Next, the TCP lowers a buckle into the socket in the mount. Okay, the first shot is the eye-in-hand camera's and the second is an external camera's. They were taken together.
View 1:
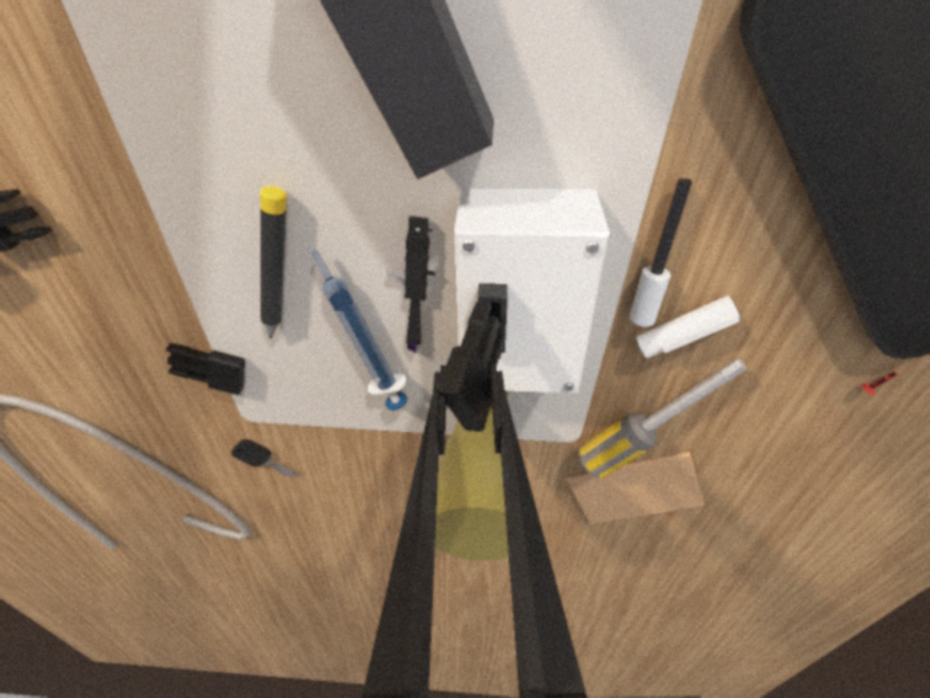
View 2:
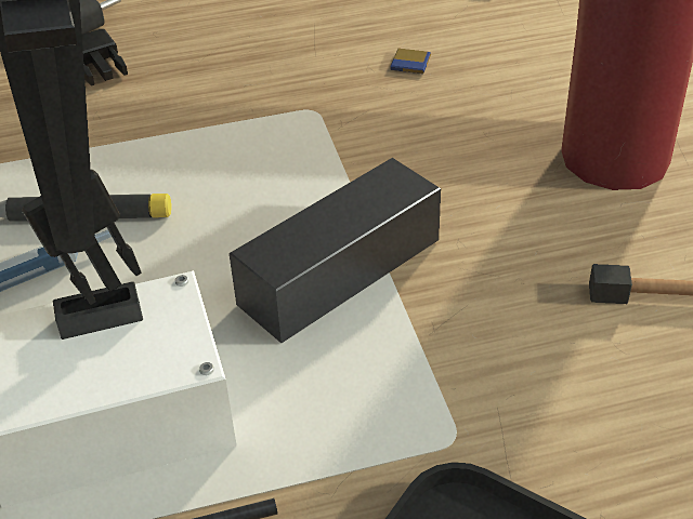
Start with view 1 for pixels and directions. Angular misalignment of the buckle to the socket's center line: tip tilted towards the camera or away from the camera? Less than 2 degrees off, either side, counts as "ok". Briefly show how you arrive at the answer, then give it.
If it were straight, the buckle would be seen about 38° from end-on
It's seen about 53° from end-on
Its tail end leans 53 - 38 = 15° away from the camera, so its tip points towards the camera
So: towards
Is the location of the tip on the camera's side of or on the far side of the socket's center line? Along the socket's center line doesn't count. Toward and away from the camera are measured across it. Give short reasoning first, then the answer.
View 1: tip at x=491, y=319, socket at x=491, y=326
View 2: tip at x=113, y=286, socket at x=95, y=300
Let g be the gap along the axis, d the offset away from view 1's camera, and s the offset to the right in view 1
s ≈ -0.3 mm
In view 1 it looks -2.7 mm out along the axis: 0.63 g + 0.78 d = -2.7
In view 2 it looks 7.6 mm across the axis (right is positive): -1.0 d - 0.07 s = 7.6
Solving: g = 5.1 mm, d = -7.6 mm
So: camera's side
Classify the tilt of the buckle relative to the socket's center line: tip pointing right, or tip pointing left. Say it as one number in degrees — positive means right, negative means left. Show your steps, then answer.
Tip at x=491, y=319
30 mm back along its center line: x=470, y=382
If it were straight, that would be at x=489, y=372
The difference has a component of 18.4 px left
At about 2.8 px/mm, that's 18.4 / 2.8 = 6.6 mm
Its tail end leans asin(6.6 / 30) = 13° that way, so its tip points right
So: 13
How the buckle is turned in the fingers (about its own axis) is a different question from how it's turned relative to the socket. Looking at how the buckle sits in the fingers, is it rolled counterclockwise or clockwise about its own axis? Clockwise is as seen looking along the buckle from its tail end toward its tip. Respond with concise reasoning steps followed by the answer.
Across its tip, its midline runs from x=484, y=319 to x=498, y=319
Square in the fingers, that would run from x=484, y=318 to x=498, y=321
So it's rolled about 21° counterclockwise
So: counterclockwise
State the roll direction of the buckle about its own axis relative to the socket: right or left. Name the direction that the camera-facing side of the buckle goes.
left
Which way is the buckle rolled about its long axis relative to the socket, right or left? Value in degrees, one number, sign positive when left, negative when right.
18
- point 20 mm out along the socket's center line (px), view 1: x=490, y=359
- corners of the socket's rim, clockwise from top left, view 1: x=483, y=301, x=501, y=302, x=499, y=349, x=483, y=349
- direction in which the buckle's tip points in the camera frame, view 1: [0.28, -0.79, 0.54]
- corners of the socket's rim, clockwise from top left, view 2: x=59, y=302, x=128, y=286, x=131, y=299, x=62, y=315
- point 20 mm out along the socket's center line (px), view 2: x=84, y=261
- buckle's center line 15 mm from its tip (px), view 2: x=95, y=253
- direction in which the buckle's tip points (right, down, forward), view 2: [0.32, 0.78, 0.54]
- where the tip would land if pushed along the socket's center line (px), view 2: x=116, y=295
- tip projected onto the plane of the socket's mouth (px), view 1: x=491, y=312
